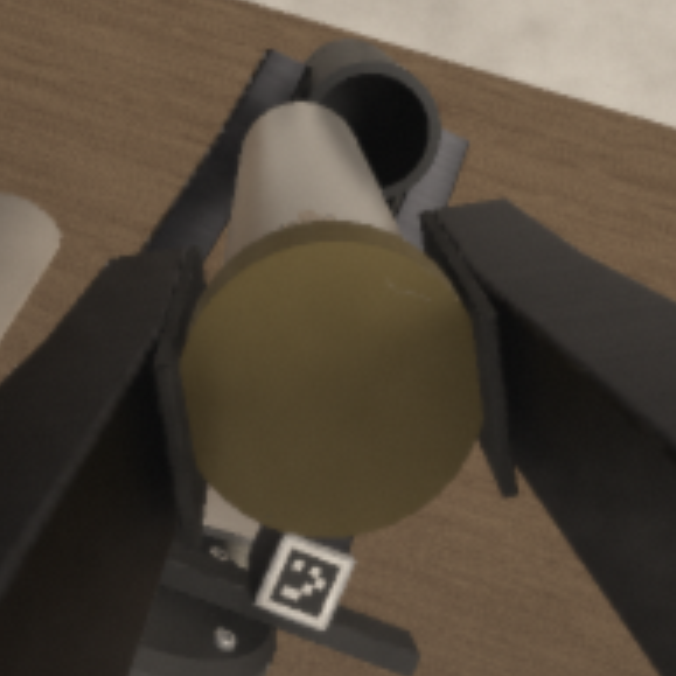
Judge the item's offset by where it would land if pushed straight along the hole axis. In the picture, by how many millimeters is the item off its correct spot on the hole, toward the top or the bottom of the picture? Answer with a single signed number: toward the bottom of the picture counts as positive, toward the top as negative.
+3 mm
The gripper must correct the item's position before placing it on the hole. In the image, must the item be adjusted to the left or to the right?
To the right
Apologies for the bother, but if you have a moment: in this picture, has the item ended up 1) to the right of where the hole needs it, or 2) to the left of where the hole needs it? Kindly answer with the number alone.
2
